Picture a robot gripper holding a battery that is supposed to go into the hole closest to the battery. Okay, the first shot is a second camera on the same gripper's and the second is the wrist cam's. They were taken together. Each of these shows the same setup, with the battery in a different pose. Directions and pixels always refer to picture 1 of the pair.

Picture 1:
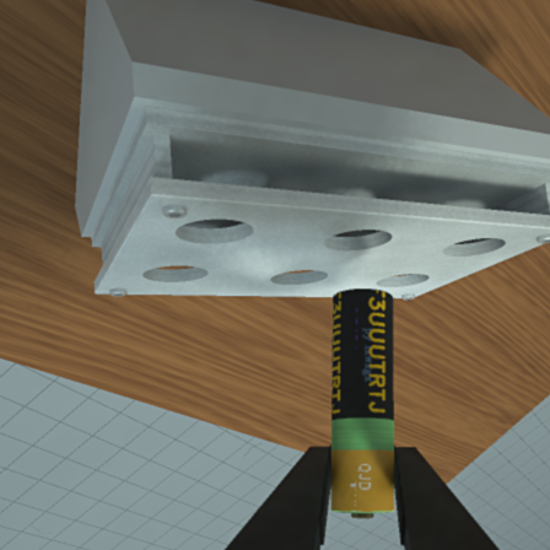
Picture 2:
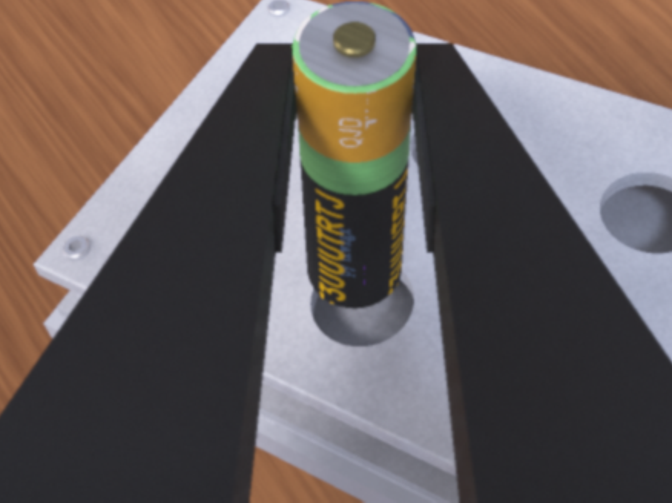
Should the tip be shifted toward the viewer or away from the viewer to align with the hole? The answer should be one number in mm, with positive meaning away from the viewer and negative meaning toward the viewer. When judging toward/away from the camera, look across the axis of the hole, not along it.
3.5
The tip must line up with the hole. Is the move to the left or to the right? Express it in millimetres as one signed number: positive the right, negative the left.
0.2
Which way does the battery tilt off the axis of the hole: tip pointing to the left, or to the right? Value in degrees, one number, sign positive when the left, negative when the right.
-6
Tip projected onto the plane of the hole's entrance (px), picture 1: (356, 236)

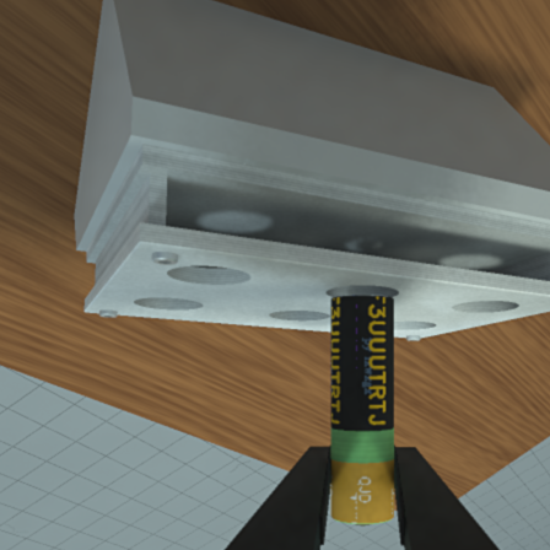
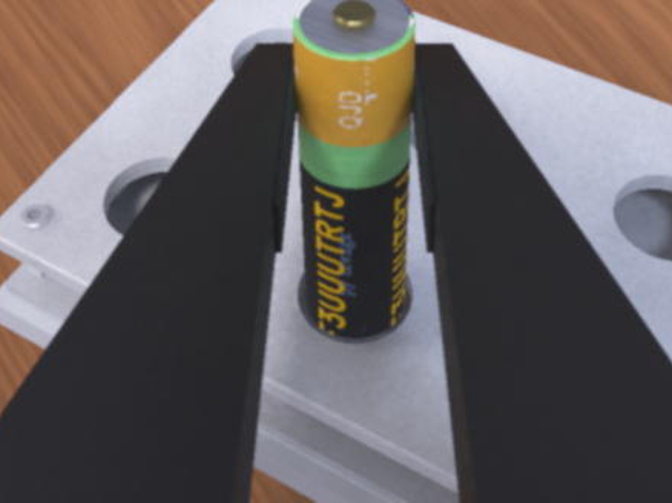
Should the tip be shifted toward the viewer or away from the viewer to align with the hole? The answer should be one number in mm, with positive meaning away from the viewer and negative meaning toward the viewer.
2.1
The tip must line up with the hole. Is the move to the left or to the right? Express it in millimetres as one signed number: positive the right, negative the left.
0.0
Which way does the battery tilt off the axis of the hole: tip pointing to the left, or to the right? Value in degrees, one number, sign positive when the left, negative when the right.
0
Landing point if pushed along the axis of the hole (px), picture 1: (362, 291)

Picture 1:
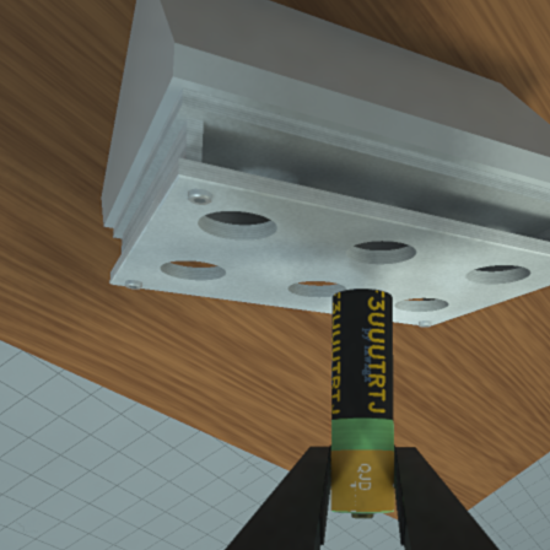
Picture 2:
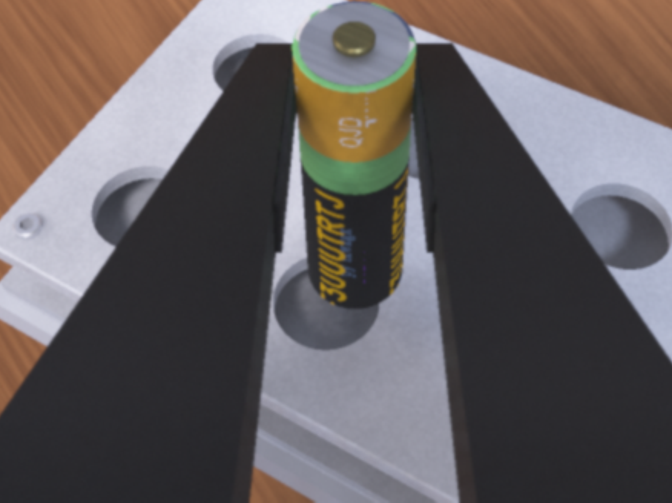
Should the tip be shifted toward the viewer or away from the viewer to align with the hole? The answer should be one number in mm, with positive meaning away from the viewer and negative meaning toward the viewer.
0.5
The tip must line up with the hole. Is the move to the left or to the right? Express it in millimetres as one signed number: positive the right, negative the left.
4.5
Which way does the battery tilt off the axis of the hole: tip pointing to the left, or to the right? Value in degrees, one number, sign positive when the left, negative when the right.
0
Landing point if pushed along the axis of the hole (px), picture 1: (362, 252)

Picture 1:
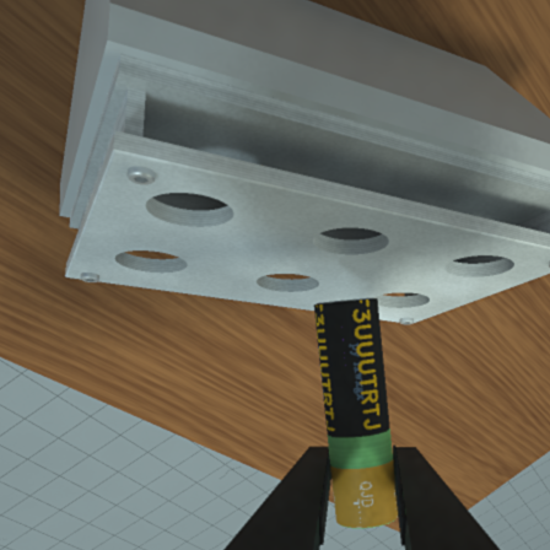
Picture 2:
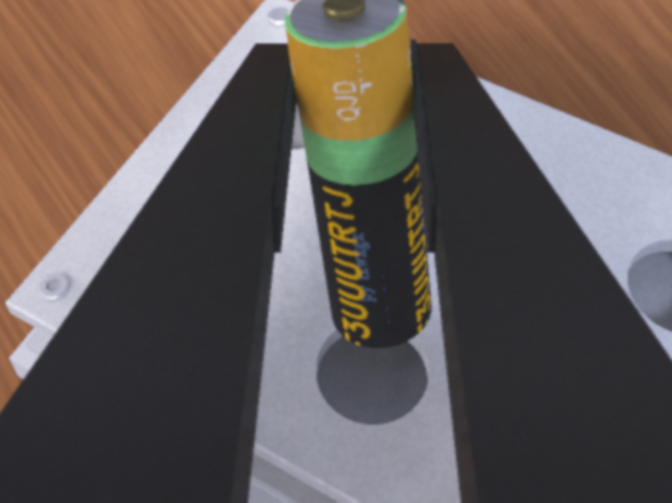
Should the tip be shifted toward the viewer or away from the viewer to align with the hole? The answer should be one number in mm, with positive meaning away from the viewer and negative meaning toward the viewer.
-2.9
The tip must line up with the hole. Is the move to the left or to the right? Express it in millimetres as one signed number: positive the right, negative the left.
1.1
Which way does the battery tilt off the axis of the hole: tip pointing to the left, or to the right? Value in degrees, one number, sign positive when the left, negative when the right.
6
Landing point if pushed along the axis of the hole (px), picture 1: (345, 246)
